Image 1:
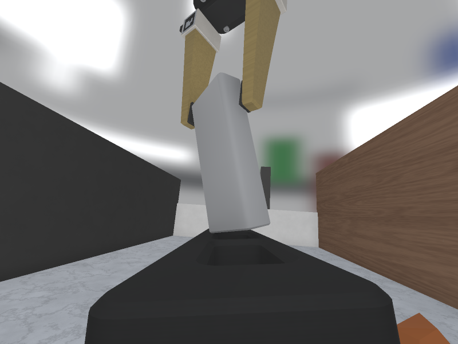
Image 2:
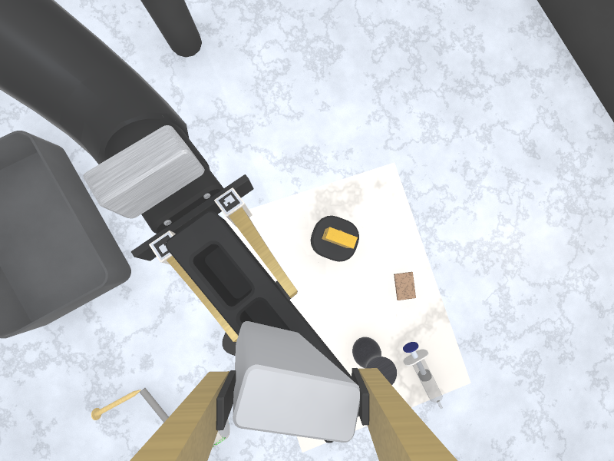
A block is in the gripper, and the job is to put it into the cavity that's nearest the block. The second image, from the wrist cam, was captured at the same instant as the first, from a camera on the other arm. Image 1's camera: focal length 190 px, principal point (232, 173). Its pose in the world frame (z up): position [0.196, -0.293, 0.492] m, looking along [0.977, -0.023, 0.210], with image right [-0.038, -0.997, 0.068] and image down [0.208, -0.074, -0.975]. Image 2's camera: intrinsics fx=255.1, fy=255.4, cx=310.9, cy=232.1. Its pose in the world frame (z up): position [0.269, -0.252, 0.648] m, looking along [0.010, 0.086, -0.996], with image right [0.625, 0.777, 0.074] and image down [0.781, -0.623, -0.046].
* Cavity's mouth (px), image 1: (233, 234)
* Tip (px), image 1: (237, 229)
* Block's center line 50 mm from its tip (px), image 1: (223, 146)
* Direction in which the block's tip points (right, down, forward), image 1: [0.17, 0.96, -0.22]
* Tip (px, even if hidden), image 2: (269, 340)
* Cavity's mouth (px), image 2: (268, 332)
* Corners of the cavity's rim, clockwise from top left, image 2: (236, 317), (260, 297), (299, 346), (276, 366)
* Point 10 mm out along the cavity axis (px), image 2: (268, 336)
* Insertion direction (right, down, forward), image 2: [-0.16, 0.09, 0.98]
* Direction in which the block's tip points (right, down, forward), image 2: [-0.27, 0.18, 0.95]
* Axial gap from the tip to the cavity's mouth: 2.5 mm
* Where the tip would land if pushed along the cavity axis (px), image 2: (269, 339)
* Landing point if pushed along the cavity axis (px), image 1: (237, 233)

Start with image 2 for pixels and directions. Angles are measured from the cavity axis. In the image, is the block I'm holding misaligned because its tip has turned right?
No

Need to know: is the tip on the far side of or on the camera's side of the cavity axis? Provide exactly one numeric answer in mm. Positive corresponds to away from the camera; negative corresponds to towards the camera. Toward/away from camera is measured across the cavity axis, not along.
4.5

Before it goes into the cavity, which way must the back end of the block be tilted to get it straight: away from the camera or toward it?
The back end must be tilted 5.5° away from the camera.

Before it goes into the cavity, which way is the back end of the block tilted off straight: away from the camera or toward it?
The back end is tilted 5.5° toward the camera.

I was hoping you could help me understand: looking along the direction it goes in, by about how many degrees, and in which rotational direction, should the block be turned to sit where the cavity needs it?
34.9° clockwise

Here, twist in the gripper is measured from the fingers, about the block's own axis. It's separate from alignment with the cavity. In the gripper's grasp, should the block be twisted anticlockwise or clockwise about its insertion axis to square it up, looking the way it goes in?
Anticlockwise
